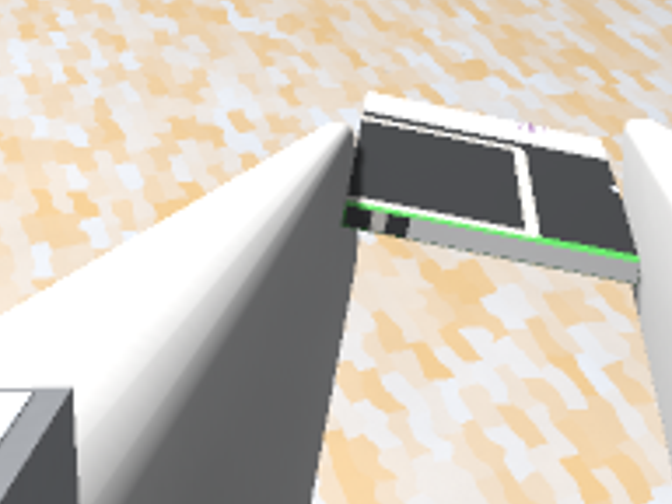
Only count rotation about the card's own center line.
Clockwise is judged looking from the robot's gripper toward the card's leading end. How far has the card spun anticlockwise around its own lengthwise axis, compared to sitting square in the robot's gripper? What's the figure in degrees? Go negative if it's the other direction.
-13
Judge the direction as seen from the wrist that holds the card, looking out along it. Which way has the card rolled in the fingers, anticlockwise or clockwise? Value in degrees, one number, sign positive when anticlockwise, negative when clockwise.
-13
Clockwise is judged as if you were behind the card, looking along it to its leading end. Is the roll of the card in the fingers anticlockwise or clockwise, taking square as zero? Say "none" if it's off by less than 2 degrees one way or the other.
Clockwise
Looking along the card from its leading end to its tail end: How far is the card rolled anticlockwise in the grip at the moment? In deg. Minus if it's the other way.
13
